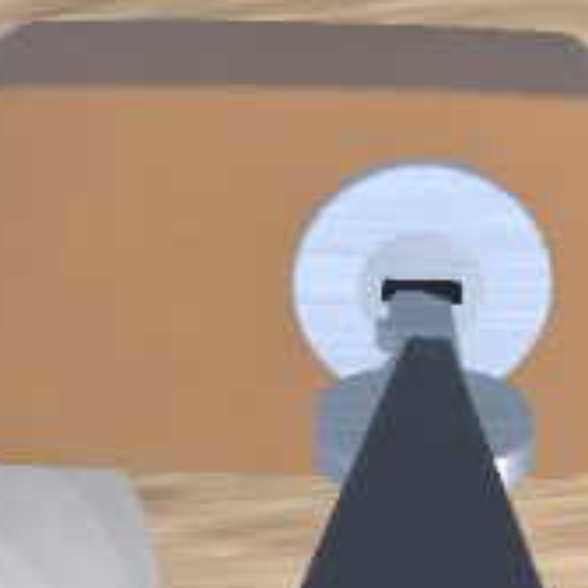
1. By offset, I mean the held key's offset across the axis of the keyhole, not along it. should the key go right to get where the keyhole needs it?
yes
